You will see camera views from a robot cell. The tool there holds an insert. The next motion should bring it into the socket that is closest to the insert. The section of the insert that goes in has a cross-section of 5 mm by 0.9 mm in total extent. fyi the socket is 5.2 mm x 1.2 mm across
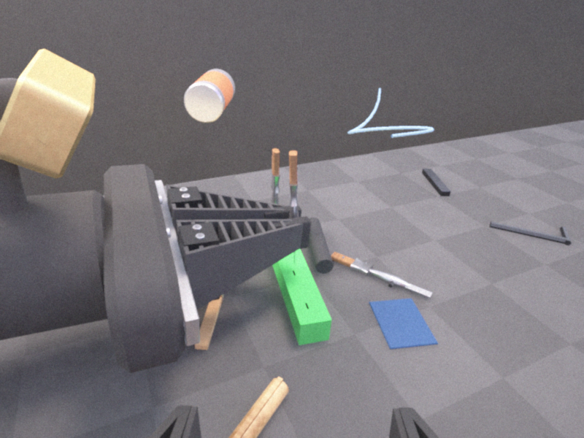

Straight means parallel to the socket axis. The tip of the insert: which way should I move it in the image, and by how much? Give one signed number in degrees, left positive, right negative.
3°

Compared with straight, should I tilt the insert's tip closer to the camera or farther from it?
Farther from the camera.

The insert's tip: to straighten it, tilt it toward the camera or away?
Away, by 2°.

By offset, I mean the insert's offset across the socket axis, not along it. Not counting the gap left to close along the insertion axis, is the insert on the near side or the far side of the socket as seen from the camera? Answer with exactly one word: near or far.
far

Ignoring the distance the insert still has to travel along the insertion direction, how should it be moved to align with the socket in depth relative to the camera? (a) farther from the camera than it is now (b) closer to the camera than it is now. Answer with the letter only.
b

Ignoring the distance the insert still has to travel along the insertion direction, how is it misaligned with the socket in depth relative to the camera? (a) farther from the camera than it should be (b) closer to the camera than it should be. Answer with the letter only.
a
